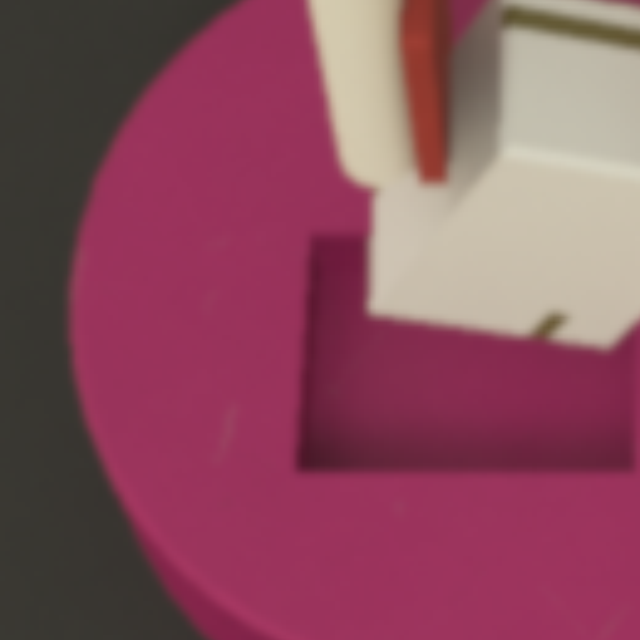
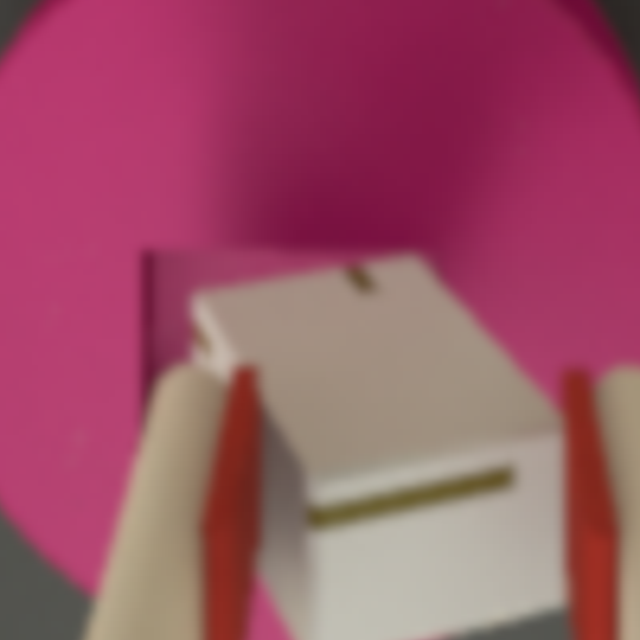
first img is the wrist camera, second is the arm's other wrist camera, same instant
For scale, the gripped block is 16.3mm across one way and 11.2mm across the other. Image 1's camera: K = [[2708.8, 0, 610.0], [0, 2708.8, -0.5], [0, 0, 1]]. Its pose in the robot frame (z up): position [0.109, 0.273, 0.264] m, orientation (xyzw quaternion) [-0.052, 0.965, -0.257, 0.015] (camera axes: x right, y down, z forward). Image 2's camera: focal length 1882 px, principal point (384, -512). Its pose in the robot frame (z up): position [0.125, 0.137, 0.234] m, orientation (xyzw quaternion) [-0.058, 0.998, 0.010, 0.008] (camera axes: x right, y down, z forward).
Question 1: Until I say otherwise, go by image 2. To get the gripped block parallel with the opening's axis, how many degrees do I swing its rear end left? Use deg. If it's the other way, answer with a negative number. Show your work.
Leading end at (305, 349)
20 mm back along its center line: (410, 498)
If it were straight, that would be at (285, 508)
The difference has a component of 123.8 px right
At about 16.55 px/mm, that's 123.8 / 16.55 = 7.5 mm
Its rear end leans asin(7.5 / 20) = 22° that way, so its leading end points left
Answer: 22
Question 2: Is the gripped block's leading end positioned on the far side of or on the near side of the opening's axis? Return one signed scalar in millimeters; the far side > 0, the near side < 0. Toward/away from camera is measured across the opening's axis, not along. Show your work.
Image 2: leading end at (305, 349), opening at (289, 366)
Image 1: leading end at (489, 253), opening at (469, 350)
Let g be the gap along the axis, d the offset away from image 2's camera, and s the offset to the right in image 2
s ≈ 1.0 mm
In image 2 it looks -1.2 mm out along the axis: 0.44 g + 0.9 d - 0.01 s = -1.2
In image 1 it looks 6.1 mm out along the axis: 0.39 g - 0.89 d - 0.24 s = 6.1
Solving: g = 6.3 mm, d = -4.4 mm
Answer: -4.4
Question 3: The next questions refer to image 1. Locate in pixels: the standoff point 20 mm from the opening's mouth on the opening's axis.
(453, 222)
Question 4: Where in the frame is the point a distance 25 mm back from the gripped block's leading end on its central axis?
(635, 88)
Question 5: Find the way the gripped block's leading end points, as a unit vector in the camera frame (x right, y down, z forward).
[-0.37, 0.46, 0.81]
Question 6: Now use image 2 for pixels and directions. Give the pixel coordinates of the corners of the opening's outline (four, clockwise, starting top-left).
(140, 248), (441, 254), (438, 484), (138, 477)
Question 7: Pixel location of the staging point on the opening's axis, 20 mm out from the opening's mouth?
(268, 519)
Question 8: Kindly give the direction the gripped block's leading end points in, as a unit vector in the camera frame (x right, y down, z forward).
[-0.36, -0.03, 0.93]
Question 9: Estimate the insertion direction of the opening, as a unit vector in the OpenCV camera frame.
[0.02, -0.02, 1.00]
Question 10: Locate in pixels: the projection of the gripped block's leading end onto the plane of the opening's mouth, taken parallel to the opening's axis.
(310, 309)
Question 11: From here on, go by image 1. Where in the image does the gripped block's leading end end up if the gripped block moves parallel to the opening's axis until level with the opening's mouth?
(493, 291)
